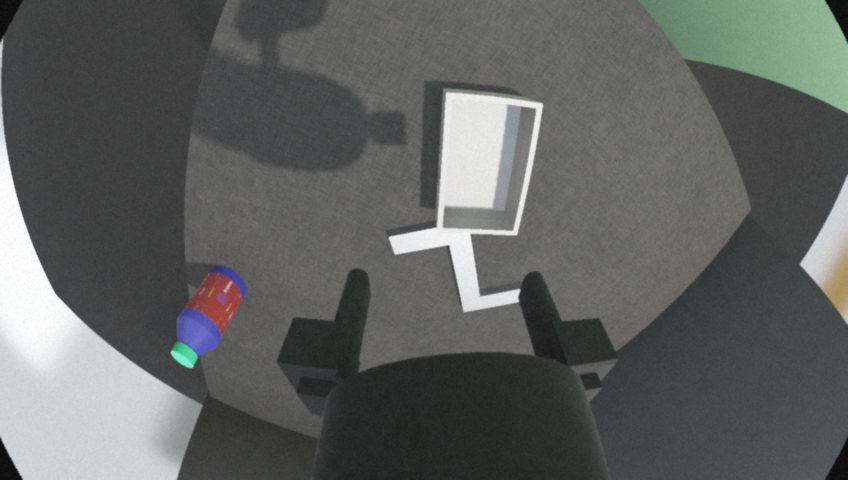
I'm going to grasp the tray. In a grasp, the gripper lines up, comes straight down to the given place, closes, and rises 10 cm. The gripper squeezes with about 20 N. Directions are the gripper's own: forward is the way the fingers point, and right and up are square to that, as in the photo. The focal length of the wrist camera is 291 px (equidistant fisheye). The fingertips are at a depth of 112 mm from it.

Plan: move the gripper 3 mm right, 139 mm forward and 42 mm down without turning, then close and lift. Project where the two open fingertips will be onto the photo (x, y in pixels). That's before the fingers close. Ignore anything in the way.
(403, 209) and (471, 211)

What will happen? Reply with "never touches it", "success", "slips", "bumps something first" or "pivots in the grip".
bumps something first

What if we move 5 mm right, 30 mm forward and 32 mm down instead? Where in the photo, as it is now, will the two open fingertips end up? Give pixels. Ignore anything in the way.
(393, 289) and (502, 290)

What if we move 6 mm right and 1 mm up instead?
(384, 283) and (533, 284)
